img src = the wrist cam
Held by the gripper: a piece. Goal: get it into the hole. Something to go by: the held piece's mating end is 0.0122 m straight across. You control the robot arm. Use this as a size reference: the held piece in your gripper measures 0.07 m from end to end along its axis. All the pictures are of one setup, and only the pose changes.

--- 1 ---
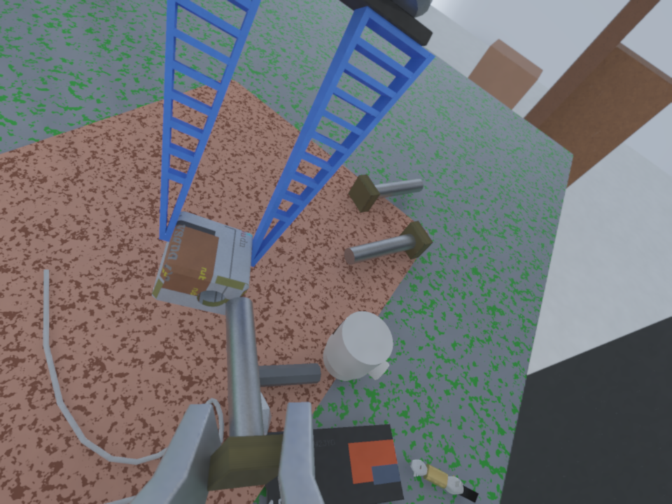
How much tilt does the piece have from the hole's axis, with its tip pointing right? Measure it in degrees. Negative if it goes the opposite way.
-6.7
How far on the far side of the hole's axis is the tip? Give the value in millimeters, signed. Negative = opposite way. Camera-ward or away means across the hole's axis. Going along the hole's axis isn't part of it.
2
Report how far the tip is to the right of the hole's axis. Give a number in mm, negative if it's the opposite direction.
12
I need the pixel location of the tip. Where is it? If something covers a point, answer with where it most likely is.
[239, 305]

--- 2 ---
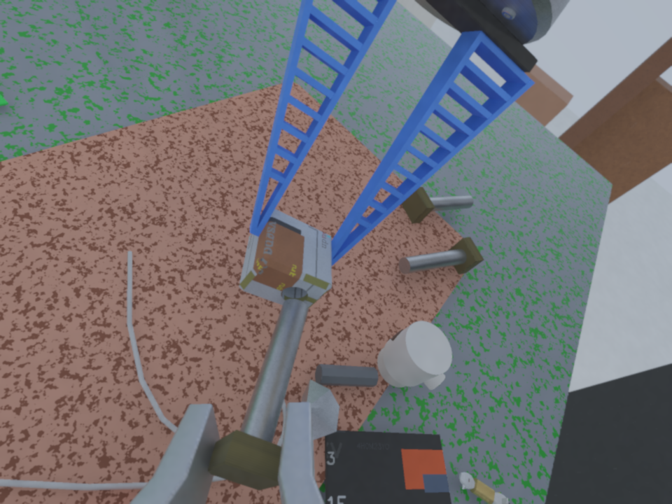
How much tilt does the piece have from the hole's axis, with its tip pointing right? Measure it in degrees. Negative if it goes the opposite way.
10.8
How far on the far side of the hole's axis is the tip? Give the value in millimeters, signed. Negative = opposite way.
4
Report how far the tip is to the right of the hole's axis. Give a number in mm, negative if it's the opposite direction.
1
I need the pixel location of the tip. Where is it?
[295, 307]

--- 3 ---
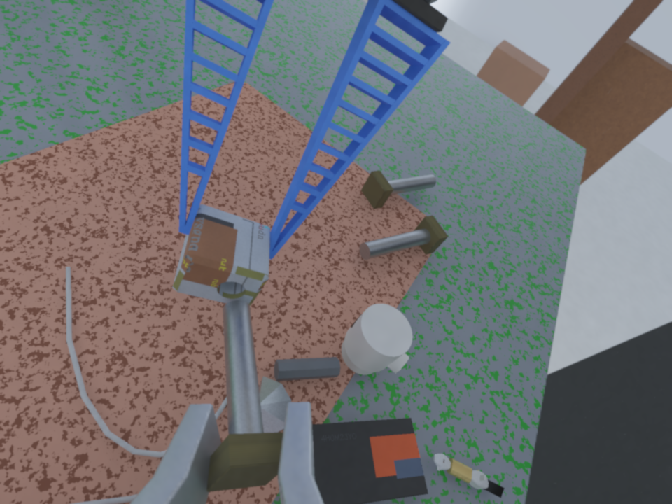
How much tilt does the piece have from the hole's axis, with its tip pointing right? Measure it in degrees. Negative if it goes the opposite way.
-8.0
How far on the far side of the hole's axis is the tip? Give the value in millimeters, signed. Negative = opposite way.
9
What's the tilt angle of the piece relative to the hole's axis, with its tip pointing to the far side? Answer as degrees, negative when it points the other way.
2.9
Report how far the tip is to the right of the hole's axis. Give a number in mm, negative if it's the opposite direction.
3
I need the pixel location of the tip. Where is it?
[236, 308]

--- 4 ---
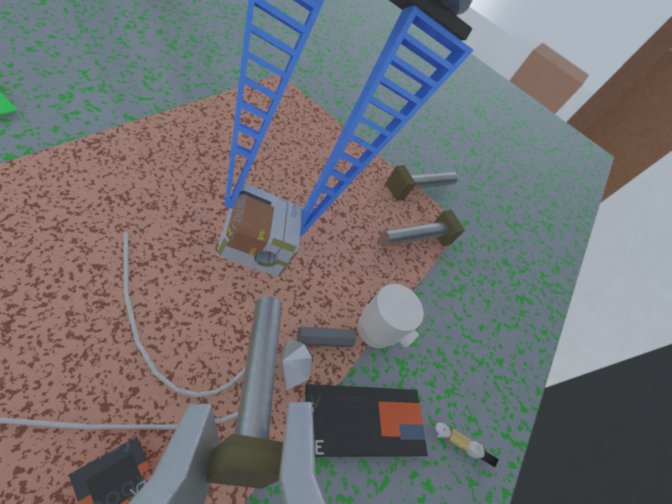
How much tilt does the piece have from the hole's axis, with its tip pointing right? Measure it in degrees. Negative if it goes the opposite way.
0.0
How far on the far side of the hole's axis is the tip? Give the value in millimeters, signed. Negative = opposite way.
-1
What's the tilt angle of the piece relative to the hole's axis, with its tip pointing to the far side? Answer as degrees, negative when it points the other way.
0.0
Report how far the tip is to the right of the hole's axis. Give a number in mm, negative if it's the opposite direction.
4
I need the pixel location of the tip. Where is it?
[268, 304]

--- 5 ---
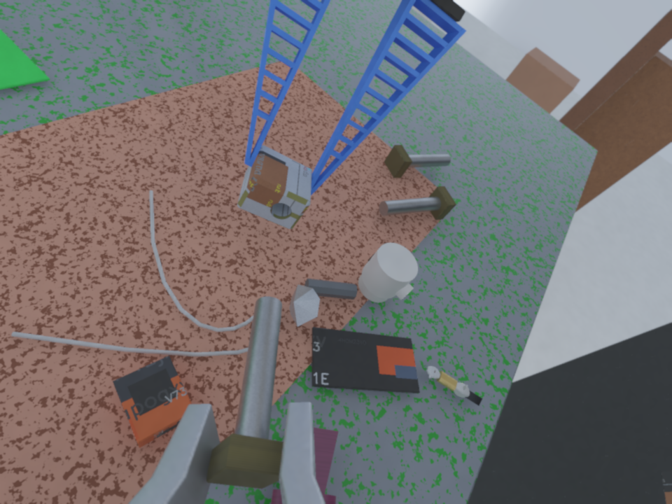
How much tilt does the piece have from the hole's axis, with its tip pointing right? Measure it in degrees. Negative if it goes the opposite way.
0.0
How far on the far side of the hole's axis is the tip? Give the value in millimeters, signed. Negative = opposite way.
0
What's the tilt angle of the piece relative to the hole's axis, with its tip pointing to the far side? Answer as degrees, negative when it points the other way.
0.0
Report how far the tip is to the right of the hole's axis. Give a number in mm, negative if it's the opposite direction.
0
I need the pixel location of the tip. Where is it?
[268, 304]
